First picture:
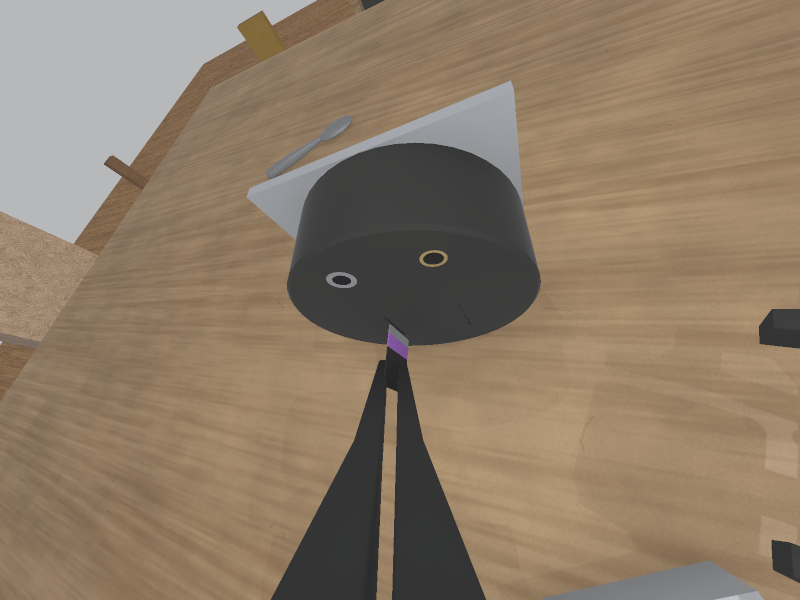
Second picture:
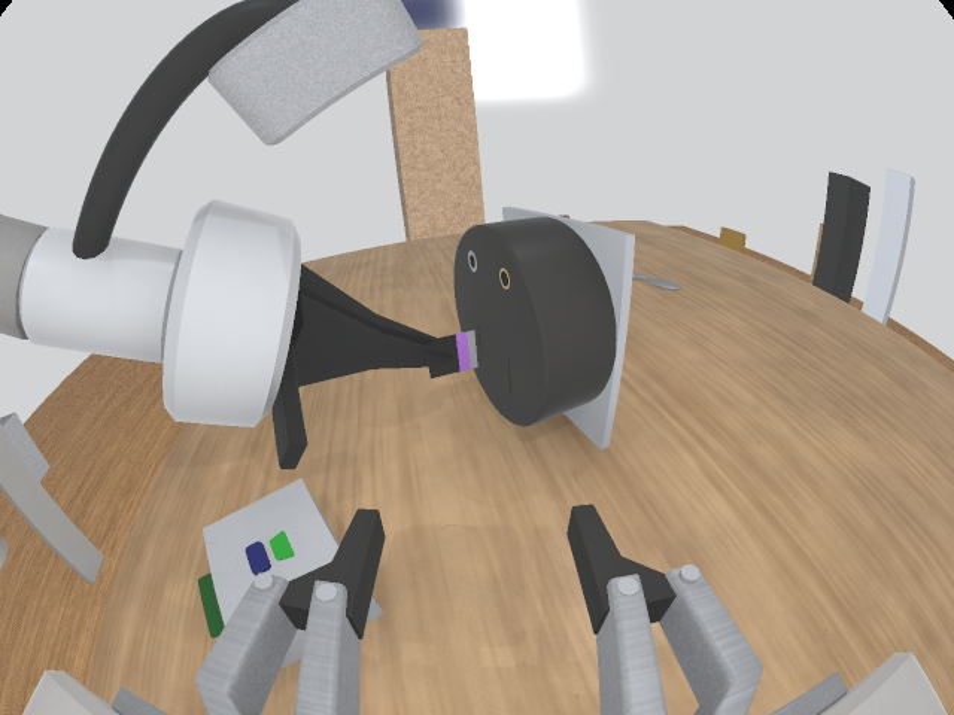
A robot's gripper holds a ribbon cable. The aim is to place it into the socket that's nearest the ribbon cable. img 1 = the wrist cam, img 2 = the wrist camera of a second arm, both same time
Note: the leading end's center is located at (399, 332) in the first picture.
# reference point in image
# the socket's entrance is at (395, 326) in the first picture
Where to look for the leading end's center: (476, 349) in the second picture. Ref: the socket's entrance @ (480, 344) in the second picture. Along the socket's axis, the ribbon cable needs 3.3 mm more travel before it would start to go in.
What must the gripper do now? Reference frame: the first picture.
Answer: Swing the ribbon cable's back end 5° right, pivoting on its leading end. Move the ribbon cable 0.22 cm left. Then guide it straight in.

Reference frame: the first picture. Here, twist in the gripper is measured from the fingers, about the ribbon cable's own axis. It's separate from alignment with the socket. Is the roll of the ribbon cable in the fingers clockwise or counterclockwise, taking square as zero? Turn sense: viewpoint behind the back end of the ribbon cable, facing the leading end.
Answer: counterclockwise

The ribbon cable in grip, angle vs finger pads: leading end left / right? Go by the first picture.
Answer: right
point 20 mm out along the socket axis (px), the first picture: (394, 368)
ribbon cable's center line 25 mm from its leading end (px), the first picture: (394, 387)
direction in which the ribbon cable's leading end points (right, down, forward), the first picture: [0.08, -0.90, 0.43]
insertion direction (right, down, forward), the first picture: [0.00, -0.89, 0.46]
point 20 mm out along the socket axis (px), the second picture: (444, 354)
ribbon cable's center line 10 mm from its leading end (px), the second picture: (457, 353)
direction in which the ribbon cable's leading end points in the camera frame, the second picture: [0.95, -0.23, 0.22]
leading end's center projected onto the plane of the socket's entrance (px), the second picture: (481, 347)
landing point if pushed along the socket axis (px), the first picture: (399, 326)
